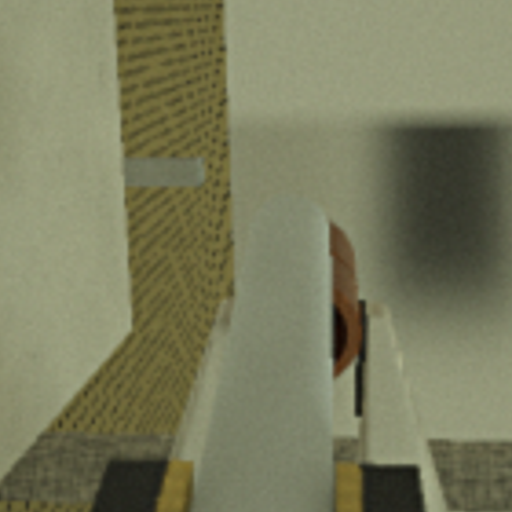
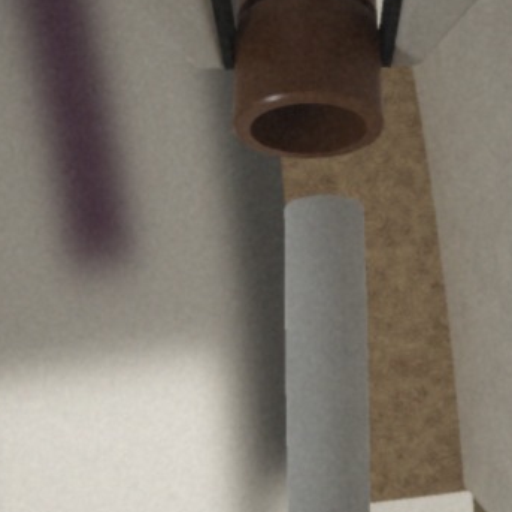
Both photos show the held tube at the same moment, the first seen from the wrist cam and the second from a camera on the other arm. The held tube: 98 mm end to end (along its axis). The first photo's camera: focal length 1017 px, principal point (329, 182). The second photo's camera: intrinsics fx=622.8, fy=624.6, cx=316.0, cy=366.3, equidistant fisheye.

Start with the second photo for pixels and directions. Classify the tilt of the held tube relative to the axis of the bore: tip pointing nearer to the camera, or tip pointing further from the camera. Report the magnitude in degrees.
0°

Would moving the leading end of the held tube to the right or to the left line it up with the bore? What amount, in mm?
left, 2.2 mm

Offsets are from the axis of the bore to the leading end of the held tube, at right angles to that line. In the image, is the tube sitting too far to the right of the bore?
Yes

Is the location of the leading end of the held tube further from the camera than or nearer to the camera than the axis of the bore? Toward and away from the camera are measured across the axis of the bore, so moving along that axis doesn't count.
further

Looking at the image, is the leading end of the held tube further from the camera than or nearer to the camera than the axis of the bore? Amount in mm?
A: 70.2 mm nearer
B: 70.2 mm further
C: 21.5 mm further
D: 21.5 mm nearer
C
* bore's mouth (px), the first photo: (302, 335)
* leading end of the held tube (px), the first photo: (290, 232)
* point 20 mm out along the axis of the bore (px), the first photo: (300, 387)
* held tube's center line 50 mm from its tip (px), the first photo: (277, 364)
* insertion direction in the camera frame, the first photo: [-0.01, -0.28, 0.96]
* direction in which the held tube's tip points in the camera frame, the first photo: [-0.01, -0.28, 0.96]
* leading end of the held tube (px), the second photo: (324, 208)
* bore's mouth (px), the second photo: (308, 130)
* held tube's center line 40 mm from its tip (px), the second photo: (328, 444)
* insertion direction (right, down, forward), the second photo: [-0.02, -1.00, 0.07]
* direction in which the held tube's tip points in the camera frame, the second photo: [-0.02, -1.00, 0.07]
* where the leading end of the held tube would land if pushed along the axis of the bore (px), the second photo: (323, 183)
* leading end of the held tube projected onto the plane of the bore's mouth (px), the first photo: (290, 223)

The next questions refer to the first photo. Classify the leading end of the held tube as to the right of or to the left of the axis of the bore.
left

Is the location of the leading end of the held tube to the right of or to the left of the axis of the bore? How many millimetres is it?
left, 3.4 mm
